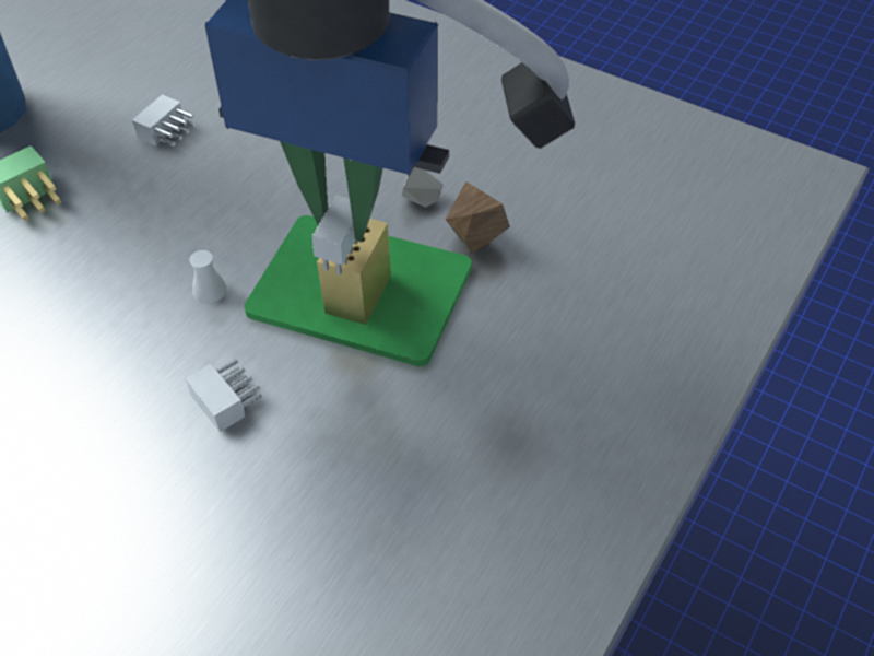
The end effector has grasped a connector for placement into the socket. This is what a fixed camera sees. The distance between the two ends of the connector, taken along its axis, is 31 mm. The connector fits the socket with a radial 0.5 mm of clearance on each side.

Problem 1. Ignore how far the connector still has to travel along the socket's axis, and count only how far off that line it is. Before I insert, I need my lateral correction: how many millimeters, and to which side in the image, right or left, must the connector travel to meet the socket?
7.7 mm, right

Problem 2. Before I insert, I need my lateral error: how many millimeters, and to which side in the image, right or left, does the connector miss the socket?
7.7 mm, left

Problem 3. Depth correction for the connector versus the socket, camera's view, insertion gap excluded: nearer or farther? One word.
farther

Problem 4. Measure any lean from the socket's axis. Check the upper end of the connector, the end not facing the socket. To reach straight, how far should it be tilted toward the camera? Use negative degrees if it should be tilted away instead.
-4°

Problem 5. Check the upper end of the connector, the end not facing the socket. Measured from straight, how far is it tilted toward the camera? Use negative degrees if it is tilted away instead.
4°

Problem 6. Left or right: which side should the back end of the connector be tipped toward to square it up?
Left

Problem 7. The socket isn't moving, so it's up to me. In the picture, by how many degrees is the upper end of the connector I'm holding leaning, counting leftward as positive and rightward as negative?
-2°

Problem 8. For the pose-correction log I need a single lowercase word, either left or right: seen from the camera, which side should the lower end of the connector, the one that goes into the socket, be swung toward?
right
